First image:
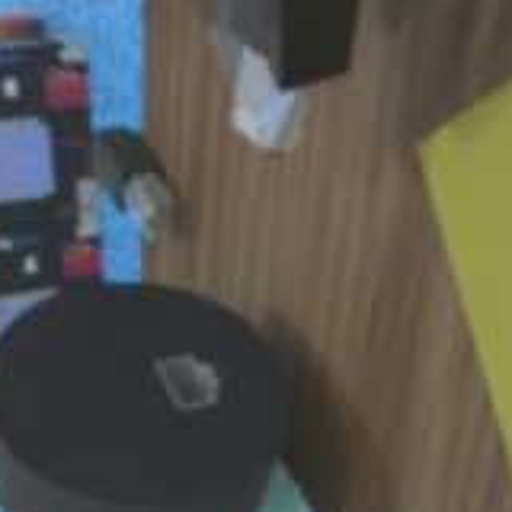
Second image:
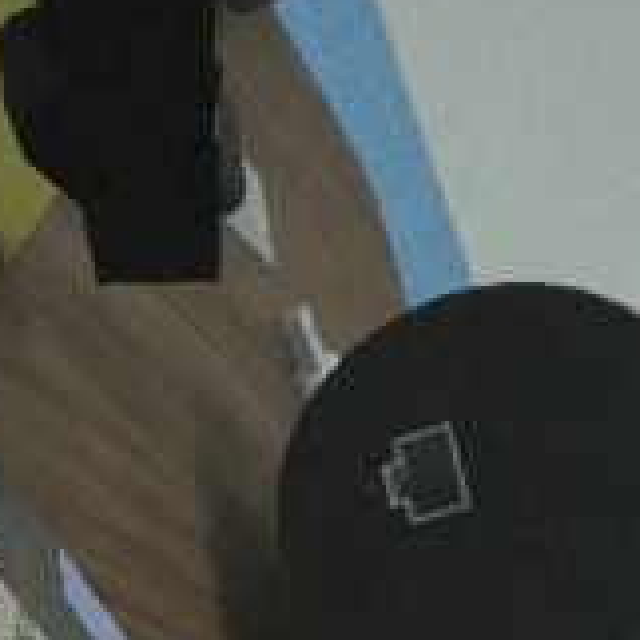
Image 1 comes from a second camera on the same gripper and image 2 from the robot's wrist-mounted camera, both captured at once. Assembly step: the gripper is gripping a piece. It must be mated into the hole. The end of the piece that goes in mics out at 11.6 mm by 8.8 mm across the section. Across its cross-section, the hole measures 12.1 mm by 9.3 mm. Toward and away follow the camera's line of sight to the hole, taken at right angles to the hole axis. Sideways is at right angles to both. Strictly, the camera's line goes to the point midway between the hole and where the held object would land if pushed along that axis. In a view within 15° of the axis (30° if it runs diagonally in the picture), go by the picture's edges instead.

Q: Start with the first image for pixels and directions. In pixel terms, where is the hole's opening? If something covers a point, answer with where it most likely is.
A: x=186, y=381
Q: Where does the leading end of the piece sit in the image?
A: x=262, y=136
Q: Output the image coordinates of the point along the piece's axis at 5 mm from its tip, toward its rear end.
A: x=268, y=107
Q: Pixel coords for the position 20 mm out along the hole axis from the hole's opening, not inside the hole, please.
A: x=199, y=310
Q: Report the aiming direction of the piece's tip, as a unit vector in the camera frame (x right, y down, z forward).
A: [-0.22, 0.82, 0.53]
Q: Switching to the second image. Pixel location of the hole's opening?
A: x=430, y=473
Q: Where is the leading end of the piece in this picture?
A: x=239, y=232
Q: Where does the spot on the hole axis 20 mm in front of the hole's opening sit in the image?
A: x=390, y=397
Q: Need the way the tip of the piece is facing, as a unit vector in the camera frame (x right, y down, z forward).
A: [0.41, 0.15, 0.90]
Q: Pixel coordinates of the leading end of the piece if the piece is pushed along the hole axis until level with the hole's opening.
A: x=390, y=484
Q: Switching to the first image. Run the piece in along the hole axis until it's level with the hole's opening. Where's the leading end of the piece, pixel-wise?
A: x=211, y=376
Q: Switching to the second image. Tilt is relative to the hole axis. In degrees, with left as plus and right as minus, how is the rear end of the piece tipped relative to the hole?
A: +7°
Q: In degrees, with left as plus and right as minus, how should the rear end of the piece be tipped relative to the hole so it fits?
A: -7°
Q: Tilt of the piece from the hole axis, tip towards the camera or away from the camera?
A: away
